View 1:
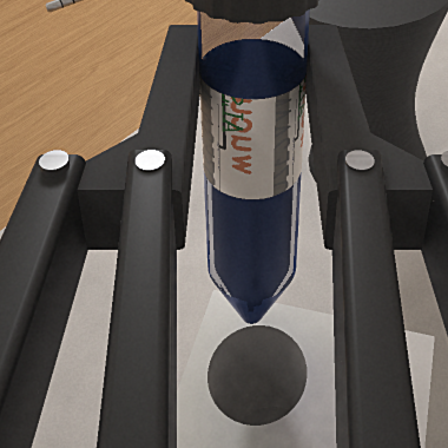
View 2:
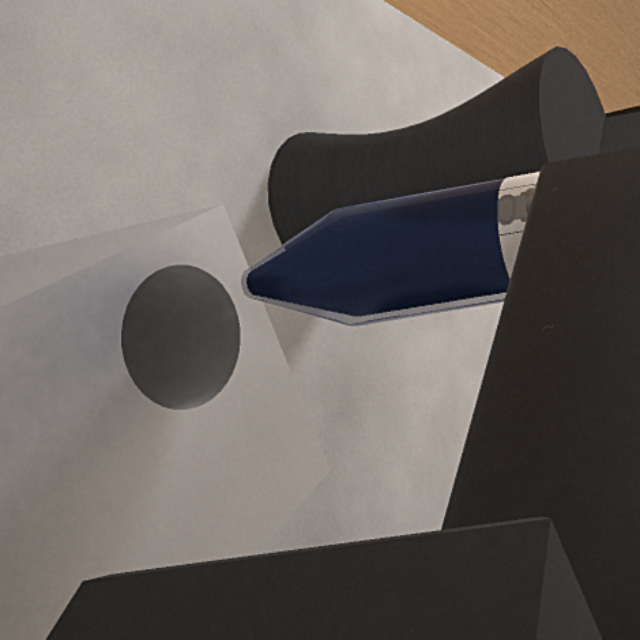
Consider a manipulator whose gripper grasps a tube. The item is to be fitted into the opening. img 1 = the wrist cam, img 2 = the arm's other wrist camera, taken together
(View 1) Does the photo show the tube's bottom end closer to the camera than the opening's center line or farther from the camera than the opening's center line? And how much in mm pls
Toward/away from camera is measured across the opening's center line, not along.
farther, 12 mm
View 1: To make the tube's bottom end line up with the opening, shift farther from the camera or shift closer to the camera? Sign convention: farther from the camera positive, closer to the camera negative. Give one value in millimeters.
-12
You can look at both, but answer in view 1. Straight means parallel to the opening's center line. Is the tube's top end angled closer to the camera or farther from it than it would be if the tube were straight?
It's angled farther from the camera.
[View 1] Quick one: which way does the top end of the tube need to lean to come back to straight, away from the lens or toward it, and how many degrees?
Toward the lens, 5.3°
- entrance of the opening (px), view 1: [257, 372]
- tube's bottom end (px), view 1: [251, 314]
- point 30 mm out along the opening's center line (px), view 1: [244, 310]
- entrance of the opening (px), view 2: [185, 335]
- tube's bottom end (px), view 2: [250, 283]
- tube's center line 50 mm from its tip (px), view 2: [496, 241]
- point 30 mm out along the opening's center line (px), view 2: [323, 310]
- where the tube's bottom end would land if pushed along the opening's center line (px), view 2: [220, 289]
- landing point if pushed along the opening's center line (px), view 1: [254, 328]
